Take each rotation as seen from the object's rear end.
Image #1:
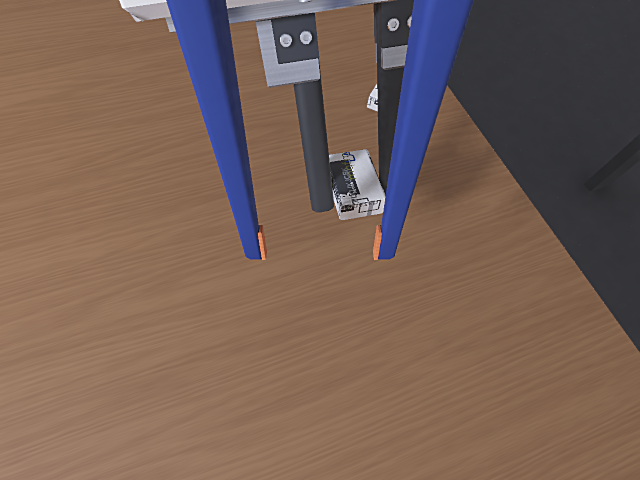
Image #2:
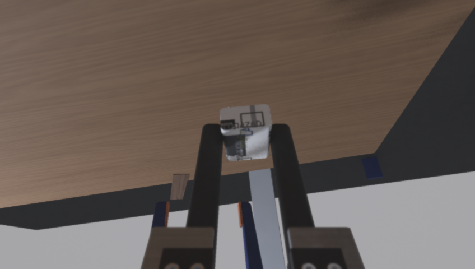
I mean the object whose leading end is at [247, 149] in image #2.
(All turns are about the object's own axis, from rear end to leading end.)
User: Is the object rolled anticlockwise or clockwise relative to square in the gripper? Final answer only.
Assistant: Anticlockwise
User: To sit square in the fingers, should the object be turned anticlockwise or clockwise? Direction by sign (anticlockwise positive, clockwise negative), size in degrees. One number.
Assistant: -4
